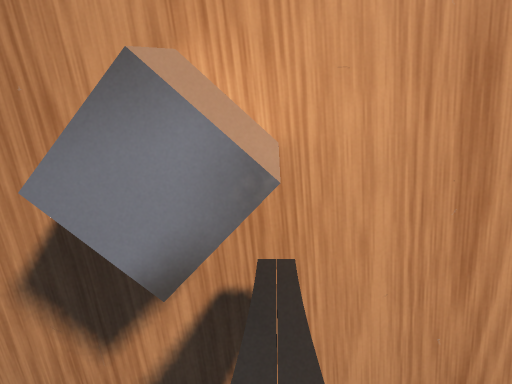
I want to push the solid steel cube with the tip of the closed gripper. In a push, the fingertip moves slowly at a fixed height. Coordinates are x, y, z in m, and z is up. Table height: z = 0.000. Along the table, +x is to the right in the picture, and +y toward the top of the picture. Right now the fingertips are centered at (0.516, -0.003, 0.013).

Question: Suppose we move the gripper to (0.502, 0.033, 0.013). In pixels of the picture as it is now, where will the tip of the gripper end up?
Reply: (225, 159)

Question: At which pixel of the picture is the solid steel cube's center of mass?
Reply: (170, 163)

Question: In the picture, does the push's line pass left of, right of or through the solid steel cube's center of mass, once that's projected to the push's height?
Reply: Right of it

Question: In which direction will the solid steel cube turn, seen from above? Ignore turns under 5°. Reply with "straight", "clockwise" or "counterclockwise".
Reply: counterclockwise

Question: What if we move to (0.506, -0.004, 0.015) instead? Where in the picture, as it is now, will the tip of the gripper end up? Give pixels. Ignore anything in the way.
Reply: (243, 279)

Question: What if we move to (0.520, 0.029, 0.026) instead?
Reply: (294, 187)
